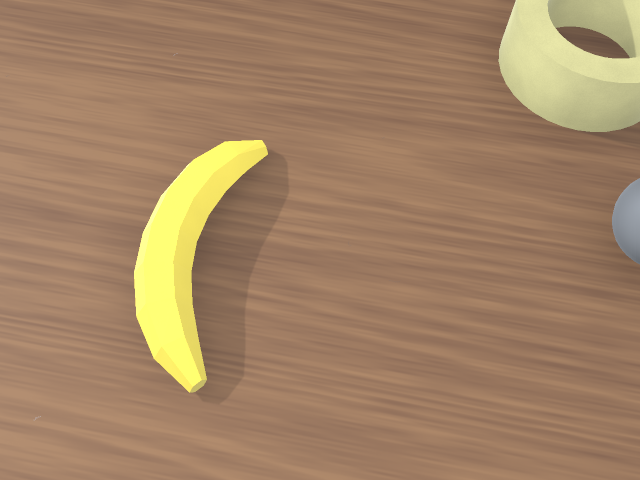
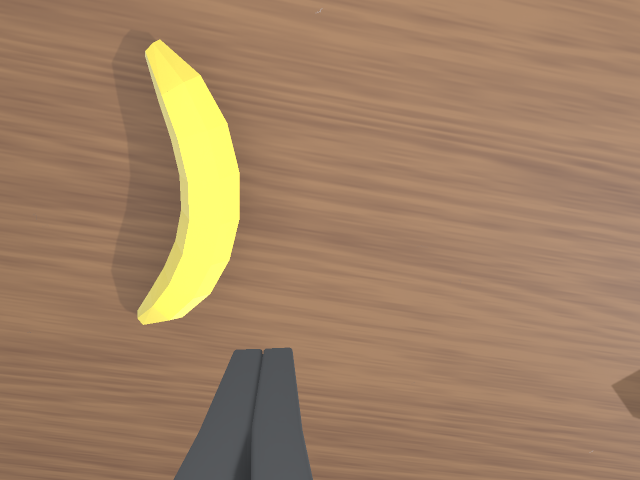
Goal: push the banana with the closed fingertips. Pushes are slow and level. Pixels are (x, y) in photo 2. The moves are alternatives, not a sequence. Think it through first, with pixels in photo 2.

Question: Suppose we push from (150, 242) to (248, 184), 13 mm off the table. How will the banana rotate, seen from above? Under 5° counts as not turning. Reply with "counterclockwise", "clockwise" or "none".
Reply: Center of mass: (194, 210)
Looking along the push, its line passes 3 mm right of the center of mass.
The fingertip meets that side 47° from head-on, so it slides along it, and the force ends up right of the center of mass.
That turns it counterclockwise.
Answer: counterclockwise

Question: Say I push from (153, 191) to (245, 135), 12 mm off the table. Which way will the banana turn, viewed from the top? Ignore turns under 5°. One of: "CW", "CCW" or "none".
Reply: Center of mass: (194, 210)
Looking along the push, its line passes 20 mm left of the center of mass.
Pushing on the left turns it clockwise.
Answer: CW
